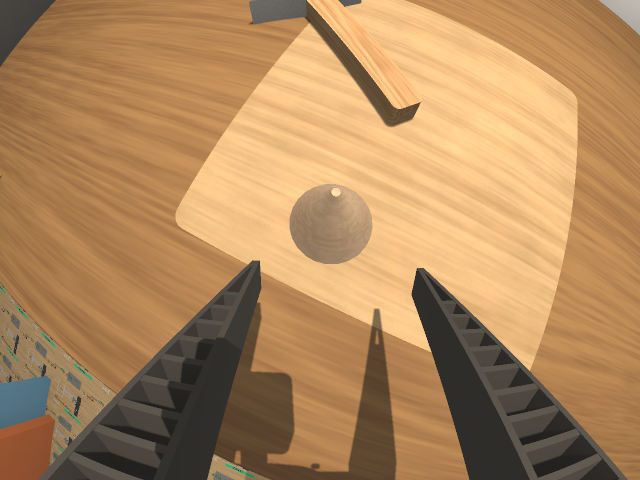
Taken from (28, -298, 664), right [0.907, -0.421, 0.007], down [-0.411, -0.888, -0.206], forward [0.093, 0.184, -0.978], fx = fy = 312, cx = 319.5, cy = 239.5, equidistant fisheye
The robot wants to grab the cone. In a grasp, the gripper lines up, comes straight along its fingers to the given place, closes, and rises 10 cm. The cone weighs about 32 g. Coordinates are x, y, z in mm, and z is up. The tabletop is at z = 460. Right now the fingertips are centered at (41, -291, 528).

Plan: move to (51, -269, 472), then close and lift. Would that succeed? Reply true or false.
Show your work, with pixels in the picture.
Open fingertips: (277, 243) and (385, 248)
Their height above the table: 12 mm
Way in: clear.
The fingers overlap it by 9 mm from their tips.
They meet a corner or a slope.
That's too steep for friction to hold.
Answer: false

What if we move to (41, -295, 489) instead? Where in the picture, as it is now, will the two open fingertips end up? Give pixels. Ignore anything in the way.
(275, 287) and (396, 292)

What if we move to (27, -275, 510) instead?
(229, 259) and (365, 266)

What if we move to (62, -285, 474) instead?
(303, 259) and (412, 264)

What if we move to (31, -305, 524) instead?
(255, 311) and (406, 318)

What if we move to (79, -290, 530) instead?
(336, 236) and (478, 243)

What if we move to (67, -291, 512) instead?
(314, 256) and (446, 261)

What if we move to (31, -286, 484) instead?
(254, 281) and (372, 287)

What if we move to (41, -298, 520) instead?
(269, 289) and (414, 295)
